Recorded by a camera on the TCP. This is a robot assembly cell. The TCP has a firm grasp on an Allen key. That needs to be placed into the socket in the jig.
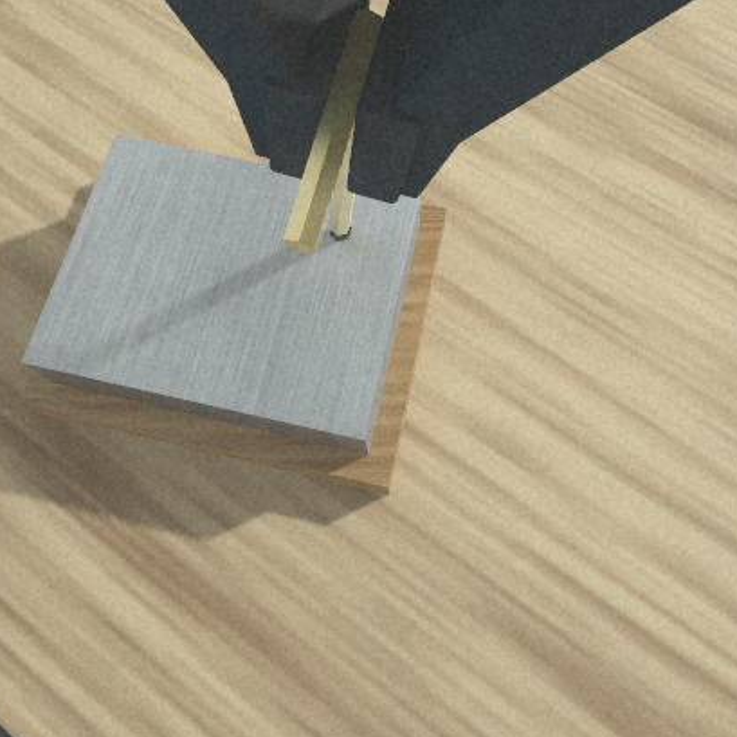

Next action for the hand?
Swing the Allen key's top 5° to the left and 7° away from the viewer, pivoting on its bottom. Then guide it straight in.

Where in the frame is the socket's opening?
(340, 231)

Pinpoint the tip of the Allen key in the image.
(340, 226)

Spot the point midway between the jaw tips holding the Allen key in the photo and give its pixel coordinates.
(356, 108)

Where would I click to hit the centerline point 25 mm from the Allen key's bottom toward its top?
(347, 172)

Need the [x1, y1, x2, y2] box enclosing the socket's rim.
[329, 221, 351, 241]

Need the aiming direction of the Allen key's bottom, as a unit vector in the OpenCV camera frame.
[-0.09, 0.38, 0.92]

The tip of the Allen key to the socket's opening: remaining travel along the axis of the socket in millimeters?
1.8 mm

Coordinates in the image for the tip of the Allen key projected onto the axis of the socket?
(339, 227)

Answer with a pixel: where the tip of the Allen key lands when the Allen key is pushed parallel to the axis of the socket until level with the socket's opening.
(340, 231)

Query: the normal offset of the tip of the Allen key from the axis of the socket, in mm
0.1
